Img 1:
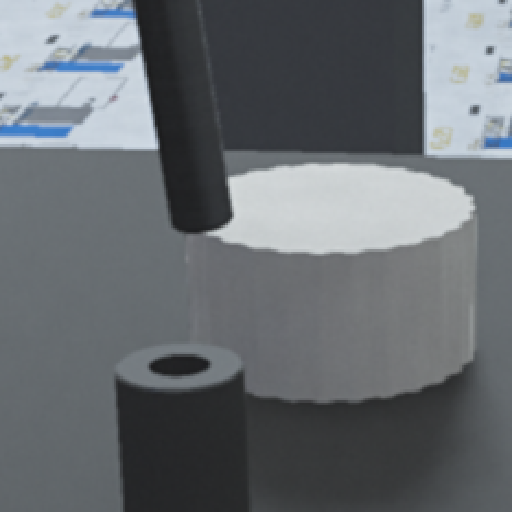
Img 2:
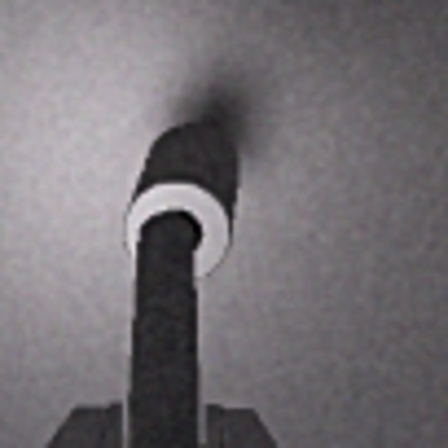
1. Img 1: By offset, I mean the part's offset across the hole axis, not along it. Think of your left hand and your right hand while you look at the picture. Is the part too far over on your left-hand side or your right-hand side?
It's too far over on the right-hand side.

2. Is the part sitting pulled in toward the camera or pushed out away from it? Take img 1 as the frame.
Pulled in toward the camera, 7.0 mm.

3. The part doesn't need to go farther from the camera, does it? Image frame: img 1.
Yes, it does.

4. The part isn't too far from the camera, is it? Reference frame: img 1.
No, it isn't.

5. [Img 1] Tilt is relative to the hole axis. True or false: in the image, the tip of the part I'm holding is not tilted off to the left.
True
